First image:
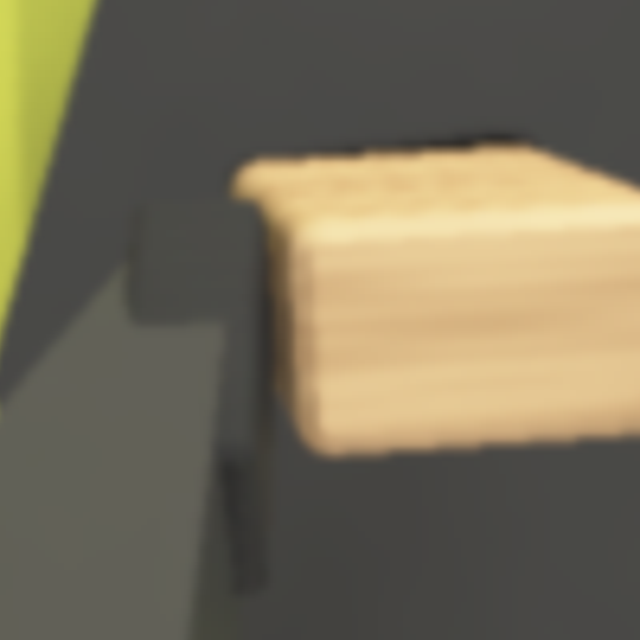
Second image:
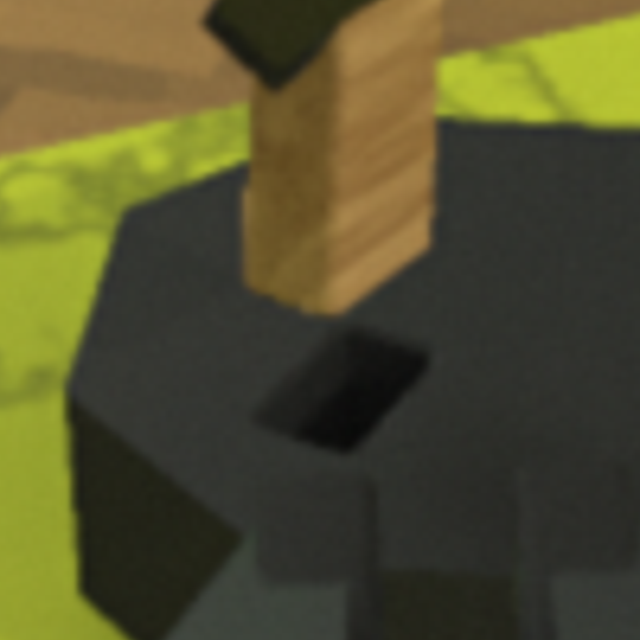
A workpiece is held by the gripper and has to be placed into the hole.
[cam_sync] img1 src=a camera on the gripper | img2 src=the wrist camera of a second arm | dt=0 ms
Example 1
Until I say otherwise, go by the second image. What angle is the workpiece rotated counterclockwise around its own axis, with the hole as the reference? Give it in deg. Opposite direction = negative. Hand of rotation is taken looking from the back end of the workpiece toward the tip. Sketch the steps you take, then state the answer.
Across its tip, its midline runs from (300, 258) to (377, 283)
Matched to the hole, that would run from (299, 259) to (379, 281)
So it's rolled about 4° clockwise
Final answer: -4
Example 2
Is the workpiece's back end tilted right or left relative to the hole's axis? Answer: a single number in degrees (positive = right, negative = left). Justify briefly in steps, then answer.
Tip at (338, 270)
20 mm back along its center line: (347, 60)
If it were straight, that would be at (338, 69)
The difference has a component of 8.4 px right
At about 11.98 px/mm, that's 8.4 / 11.98 = 0.7 mm
Its back end leans asin(0.7 / 20) = 2° that way, so its tip points left
Final answer: 2
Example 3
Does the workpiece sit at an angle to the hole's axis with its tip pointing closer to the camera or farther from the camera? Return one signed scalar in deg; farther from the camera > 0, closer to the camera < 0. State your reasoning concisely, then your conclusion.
If it were straight, the workpiece would be seen about 57° from end-on
It's seen about 62° from end-on
Its back end leans 62 - 57 = 5° farther from the camera, so its tip points closer to the camera
Final answer: -5
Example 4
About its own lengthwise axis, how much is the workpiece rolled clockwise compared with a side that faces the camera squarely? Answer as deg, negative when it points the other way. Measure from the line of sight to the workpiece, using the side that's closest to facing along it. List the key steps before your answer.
Across its tip, its midline runs from (300, 258) to (377, 283)
Square to the camera, that would run from (293, 268) to (384, 272)
So it's rolled about 31° clockwise
Final answer: 31
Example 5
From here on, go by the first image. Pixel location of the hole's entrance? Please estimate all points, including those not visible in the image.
(389, 234)
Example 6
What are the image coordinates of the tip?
(392, 244)
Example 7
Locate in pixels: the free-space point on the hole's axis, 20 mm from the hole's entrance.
(399, 279)
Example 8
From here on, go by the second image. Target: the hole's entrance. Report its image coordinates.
(347, 385)
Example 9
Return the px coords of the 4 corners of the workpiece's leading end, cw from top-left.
(252, 291), (346, 226), (421, 249), (330, 318)
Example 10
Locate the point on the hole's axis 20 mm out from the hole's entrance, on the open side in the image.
(347, 196)
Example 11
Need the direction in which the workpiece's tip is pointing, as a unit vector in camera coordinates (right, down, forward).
[-0.04, 0.88, 0.47]
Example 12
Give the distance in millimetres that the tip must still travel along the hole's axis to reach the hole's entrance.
12.1 mm
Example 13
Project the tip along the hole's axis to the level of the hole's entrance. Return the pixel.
(338, 383)
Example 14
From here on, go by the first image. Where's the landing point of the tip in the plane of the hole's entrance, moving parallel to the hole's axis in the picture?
(386, 219)
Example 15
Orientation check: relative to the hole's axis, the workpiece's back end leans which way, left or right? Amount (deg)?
right, 5°
